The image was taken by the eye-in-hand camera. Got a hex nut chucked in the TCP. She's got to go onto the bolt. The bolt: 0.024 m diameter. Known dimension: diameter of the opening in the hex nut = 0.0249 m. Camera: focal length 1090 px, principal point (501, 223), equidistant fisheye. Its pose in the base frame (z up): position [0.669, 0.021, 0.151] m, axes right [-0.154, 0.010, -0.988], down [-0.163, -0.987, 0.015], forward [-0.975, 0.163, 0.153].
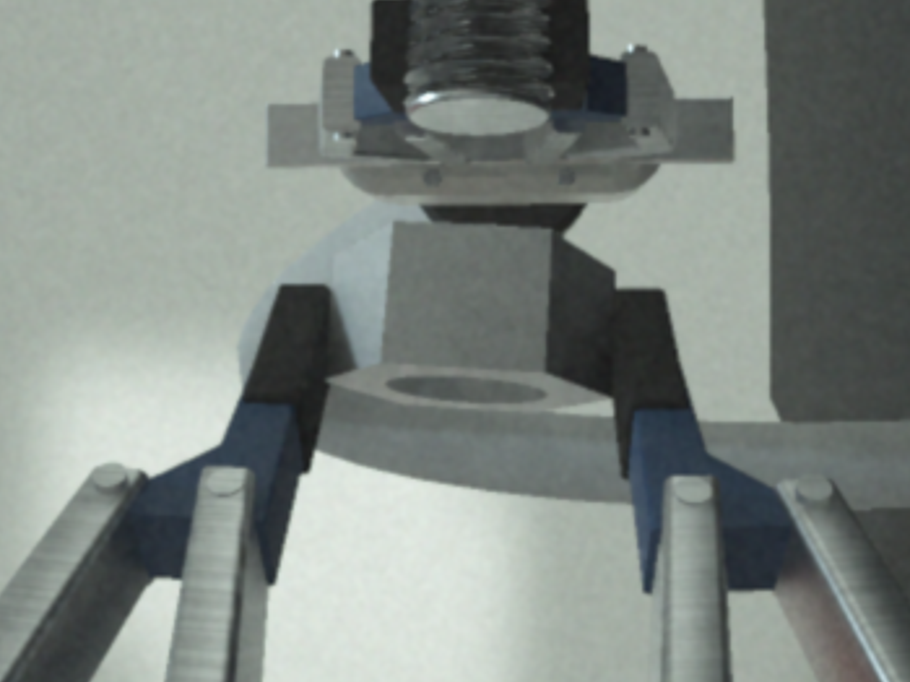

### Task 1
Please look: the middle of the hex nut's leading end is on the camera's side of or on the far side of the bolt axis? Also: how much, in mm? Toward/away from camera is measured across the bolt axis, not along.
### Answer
Far side, 1.8 mm
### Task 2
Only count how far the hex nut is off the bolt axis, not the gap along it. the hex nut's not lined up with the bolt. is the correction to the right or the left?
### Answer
to the right
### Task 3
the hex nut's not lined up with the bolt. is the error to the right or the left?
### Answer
to the left
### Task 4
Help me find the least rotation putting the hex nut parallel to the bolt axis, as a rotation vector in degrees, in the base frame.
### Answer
[2, 0, -9]
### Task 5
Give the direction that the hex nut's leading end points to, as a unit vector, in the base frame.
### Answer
[-0.15, 0.99, -0.03]
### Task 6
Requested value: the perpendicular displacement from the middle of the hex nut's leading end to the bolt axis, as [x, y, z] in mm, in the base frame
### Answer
[1.7, 0.0, -1.0]
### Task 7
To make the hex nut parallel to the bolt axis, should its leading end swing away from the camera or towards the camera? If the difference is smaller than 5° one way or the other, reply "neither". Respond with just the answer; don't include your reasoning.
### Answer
Towards
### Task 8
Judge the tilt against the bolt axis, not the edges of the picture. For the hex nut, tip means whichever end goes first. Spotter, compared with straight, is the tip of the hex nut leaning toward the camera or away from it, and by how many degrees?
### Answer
Away from the camera, 8°
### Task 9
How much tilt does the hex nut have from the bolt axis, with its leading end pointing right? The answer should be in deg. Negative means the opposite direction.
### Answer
4
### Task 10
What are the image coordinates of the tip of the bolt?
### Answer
(479, 117)
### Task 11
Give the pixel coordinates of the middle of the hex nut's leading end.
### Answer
(475, 261)
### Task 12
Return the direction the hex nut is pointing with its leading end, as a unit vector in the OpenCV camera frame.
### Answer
[0.06, -0.95, 0.31]
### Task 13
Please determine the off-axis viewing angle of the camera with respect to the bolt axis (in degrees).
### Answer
75°
